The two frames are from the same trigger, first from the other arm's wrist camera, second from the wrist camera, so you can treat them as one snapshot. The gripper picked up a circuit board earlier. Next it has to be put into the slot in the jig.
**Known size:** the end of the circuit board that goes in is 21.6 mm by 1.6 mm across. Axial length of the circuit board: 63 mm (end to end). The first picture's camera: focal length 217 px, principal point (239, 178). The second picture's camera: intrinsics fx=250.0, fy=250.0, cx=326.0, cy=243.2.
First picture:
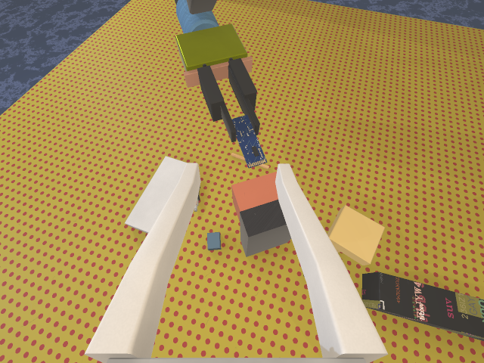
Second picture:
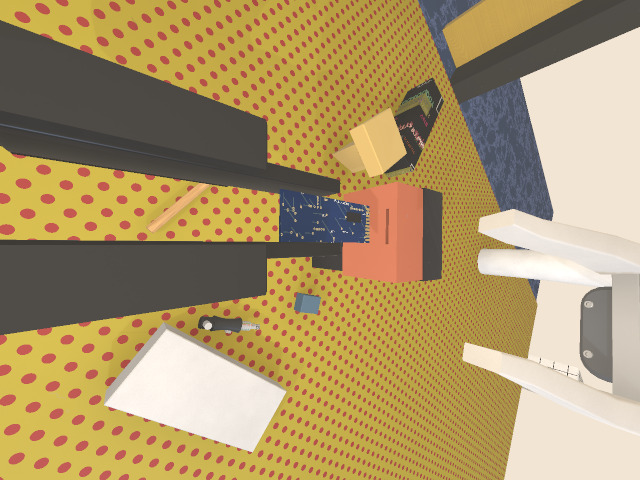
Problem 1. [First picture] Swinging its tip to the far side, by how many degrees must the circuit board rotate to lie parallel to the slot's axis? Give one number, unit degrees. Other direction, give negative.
-8
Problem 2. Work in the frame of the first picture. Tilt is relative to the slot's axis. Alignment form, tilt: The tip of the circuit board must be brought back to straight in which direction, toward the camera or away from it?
The tip must be brought back 8° toward the camera.
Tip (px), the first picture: (257, 165)
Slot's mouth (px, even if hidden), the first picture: (263, 178)
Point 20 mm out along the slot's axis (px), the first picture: (256, 162)
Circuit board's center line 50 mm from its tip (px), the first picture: (242, 126)
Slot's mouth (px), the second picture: (386, 226)
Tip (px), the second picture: (368, 224)
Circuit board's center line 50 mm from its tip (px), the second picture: (304, 218)
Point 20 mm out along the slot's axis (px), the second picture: (365, 224)
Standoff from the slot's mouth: 16.9 mm
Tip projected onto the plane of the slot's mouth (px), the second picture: (386, 226)
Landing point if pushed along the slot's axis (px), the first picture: (263, 178)
